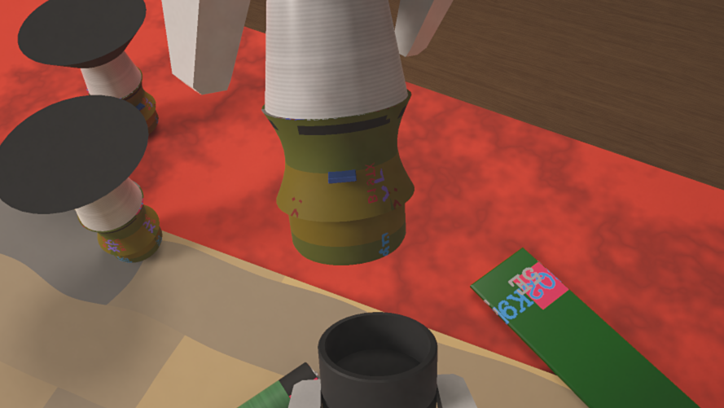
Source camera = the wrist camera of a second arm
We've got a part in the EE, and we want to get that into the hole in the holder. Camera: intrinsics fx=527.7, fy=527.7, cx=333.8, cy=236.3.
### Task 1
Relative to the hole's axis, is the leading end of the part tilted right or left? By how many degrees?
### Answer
Right, 2°
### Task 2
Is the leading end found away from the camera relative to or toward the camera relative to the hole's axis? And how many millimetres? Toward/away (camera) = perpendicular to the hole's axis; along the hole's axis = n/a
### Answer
Toward, 1.9 mm
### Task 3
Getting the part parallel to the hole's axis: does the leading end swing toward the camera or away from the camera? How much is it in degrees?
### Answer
Toward, 4°
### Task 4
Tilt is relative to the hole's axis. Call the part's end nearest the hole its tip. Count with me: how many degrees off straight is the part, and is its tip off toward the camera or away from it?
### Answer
4 degrees, away from the camera.
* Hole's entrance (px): (377, 342)
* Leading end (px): (349, 238)
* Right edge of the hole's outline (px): (429, 341)
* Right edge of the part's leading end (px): (403, 234)
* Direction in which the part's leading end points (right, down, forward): [0.10, 0.89, 0.45]
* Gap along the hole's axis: 28.3 mm
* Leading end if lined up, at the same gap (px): (374, 233)
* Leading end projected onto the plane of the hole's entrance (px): (354, 348)
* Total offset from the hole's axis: 5.7 mm
